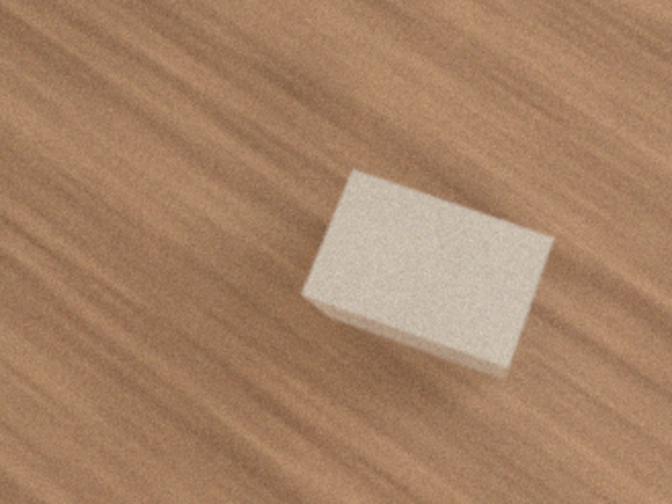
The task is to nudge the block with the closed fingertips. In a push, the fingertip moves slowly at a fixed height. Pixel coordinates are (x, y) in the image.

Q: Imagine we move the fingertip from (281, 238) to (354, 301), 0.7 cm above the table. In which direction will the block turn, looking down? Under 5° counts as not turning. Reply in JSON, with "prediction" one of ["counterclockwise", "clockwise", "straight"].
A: {"prediction": "counterclockwise"}
